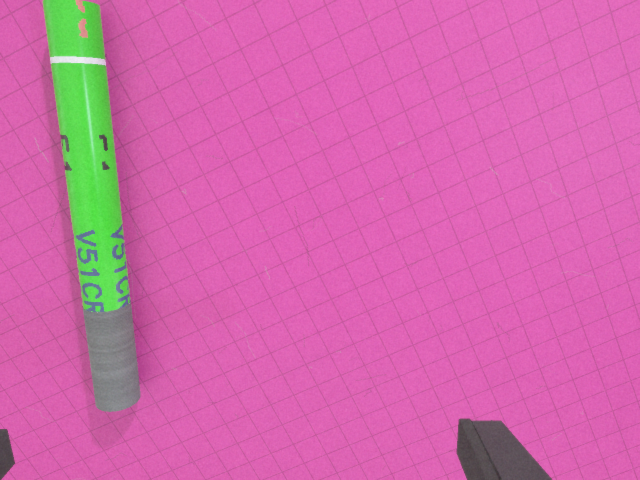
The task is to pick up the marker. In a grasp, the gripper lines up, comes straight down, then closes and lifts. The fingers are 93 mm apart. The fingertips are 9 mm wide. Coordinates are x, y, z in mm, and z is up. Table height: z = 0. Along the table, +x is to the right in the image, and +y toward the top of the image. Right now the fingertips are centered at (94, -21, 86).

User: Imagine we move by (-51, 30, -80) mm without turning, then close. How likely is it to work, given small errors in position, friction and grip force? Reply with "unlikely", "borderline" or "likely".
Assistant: likely

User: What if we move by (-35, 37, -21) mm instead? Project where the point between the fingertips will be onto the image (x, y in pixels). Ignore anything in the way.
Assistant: (87, 242)

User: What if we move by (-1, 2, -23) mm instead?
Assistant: (246, 373)

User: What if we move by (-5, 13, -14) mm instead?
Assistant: (220, 349)

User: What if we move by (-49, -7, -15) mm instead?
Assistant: (41, 424)
